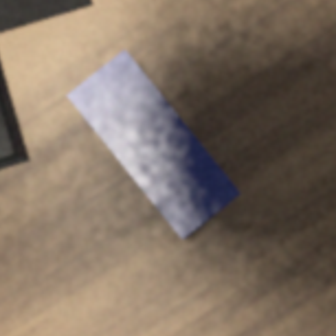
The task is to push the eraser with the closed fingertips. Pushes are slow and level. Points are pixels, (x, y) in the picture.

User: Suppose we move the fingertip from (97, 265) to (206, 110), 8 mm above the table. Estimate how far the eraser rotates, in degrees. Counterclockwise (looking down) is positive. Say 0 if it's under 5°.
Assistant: 59

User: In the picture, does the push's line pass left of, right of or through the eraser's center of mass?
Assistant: Right of it

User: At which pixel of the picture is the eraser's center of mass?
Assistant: (155, 145)
